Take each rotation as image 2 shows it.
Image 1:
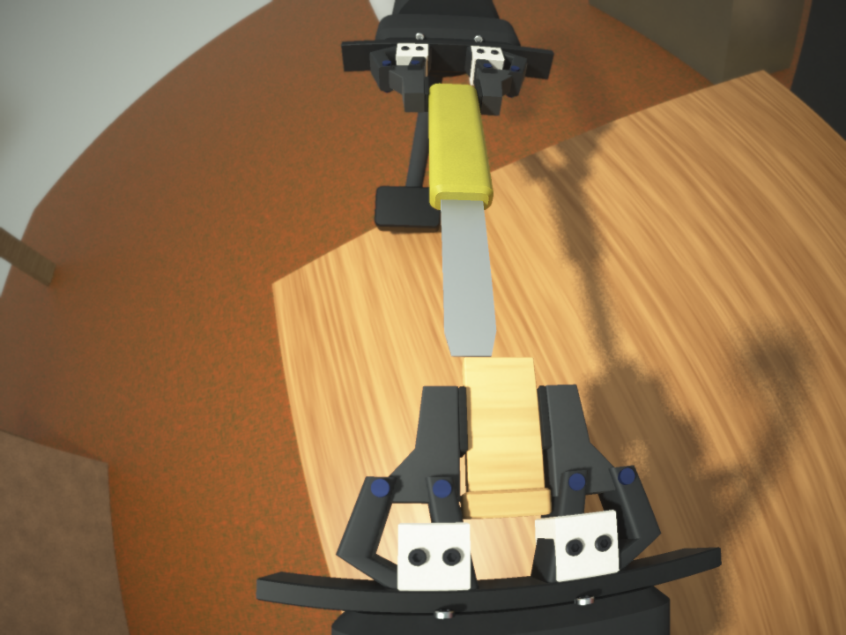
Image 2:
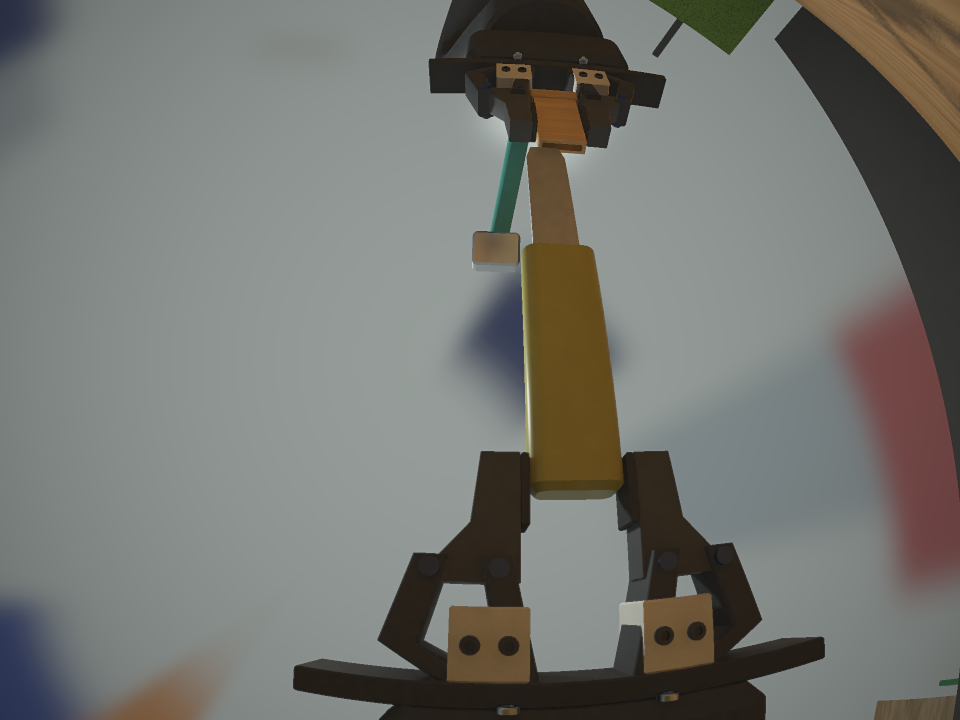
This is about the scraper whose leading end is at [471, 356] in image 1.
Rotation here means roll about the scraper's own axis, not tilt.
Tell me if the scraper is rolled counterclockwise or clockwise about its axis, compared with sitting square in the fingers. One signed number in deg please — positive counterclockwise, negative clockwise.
0
